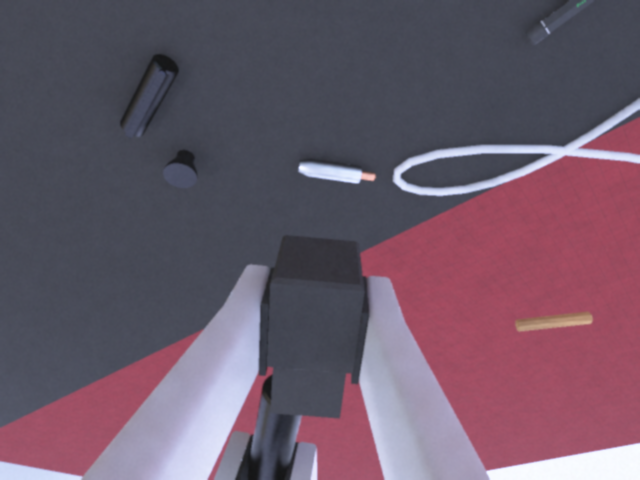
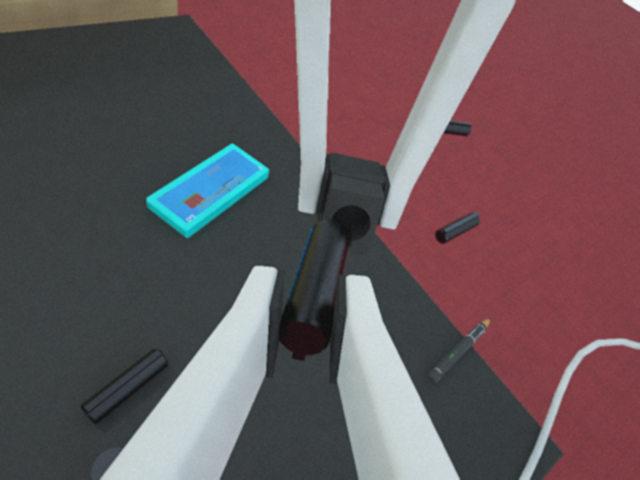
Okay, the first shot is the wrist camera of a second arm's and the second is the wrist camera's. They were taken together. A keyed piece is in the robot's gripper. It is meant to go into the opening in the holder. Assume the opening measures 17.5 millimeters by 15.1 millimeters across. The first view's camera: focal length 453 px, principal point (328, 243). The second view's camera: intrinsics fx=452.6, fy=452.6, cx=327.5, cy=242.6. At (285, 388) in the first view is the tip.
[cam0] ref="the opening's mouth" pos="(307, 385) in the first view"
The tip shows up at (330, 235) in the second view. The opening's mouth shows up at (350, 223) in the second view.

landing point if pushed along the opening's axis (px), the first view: (286, 374)
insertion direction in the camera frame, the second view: [0.02, -0.45, 0.89]
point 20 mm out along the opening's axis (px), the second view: (352, 247)
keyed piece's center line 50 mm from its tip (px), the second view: (304, 331)
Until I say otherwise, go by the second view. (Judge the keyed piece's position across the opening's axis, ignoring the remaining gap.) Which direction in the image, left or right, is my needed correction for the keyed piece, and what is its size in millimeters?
Right, 7.8 mm
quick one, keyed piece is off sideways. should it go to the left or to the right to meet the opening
to the right
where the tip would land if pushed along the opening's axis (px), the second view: (330, 229)
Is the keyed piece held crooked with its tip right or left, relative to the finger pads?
right
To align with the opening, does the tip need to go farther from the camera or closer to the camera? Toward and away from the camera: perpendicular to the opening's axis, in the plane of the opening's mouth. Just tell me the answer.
closer
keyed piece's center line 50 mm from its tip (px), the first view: (267, 471)
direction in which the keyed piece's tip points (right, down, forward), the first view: [0.19, -0.81, -0.55]
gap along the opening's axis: 5.5 mm
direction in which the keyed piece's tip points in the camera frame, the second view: [0.15, -0.55, 0.82]
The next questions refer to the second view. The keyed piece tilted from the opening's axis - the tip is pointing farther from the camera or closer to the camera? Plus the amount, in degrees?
closer, 7°
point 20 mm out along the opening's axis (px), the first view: (303, 432)
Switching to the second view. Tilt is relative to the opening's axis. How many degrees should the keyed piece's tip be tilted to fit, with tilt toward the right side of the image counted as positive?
-8°
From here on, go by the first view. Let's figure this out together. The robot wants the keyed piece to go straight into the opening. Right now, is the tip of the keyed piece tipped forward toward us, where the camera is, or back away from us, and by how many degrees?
Forward toward us, 9 degrees.
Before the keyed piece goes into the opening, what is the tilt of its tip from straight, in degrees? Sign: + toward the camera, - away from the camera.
+9°
